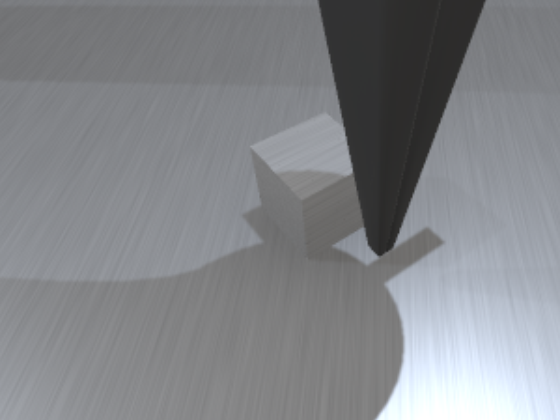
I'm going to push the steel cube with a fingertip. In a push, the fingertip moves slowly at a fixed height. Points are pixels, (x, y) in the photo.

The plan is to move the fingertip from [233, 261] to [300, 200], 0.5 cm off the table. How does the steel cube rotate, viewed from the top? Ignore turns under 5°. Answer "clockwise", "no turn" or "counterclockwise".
clockwise
